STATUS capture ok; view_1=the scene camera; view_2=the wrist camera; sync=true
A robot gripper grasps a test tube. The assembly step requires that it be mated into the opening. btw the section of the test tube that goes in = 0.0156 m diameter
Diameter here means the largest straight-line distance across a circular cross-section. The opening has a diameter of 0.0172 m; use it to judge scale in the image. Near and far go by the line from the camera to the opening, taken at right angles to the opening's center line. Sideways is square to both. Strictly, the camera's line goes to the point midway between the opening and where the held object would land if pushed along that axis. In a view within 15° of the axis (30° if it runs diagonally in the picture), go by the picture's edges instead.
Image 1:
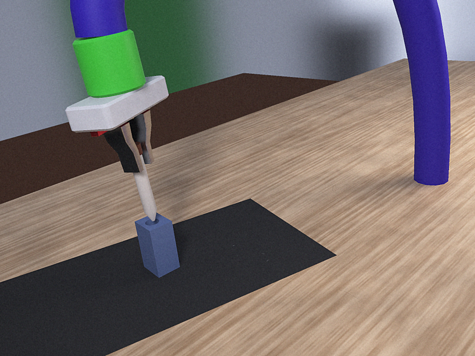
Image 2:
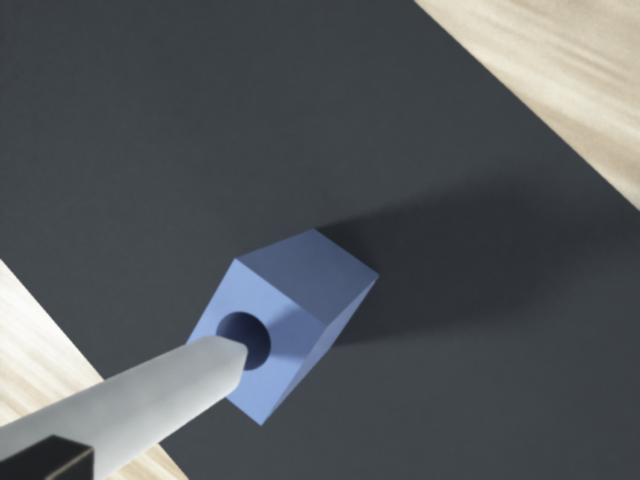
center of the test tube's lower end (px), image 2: (241, 350)
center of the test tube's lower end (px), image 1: (153, 220)
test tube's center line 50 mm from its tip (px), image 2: (112, 422)
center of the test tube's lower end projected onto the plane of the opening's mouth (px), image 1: (153, 221)
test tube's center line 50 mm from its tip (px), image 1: (143, 183)
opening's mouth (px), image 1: (152, 221)
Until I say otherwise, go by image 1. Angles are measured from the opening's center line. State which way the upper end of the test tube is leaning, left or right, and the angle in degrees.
Left, 4 degrees
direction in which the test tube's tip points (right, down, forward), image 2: [0.34, -0.08, 0.94]
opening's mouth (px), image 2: (242, 341)
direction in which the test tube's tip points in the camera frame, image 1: [0.17, 0.90, 0.39]
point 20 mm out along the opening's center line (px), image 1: (149, 207)
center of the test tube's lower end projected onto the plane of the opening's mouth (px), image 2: (244, 348)
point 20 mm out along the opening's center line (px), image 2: (205, 367)
